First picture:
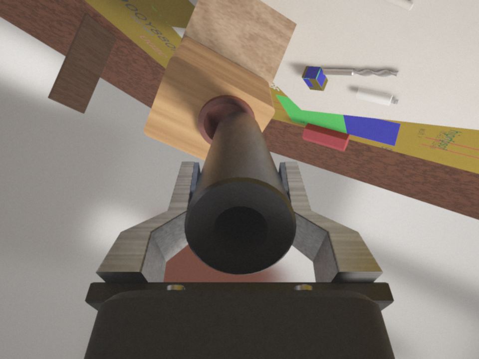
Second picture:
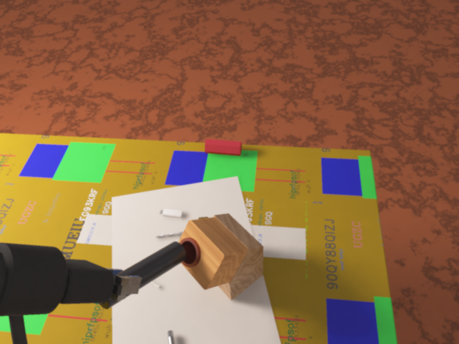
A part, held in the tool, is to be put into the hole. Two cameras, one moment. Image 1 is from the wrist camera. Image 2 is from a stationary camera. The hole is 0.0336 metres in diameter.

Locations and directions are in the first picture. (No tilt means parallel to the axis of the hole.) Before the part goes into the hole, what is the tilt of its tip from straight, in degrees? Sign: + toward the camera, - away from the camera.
-17.7°
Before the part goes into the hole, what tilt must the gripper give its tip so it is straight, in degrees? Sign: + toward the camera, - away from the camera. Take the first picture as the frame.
+17.7°
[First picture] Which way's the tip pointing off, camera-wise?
Away from the camera.
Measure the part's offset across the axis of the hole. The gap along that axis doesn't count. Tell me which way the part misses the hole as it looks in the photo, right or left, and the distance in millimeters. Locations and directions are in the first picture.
Right, 9 millimeters
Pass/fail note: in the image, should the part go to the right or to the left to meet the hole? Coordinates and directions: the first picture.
To the left
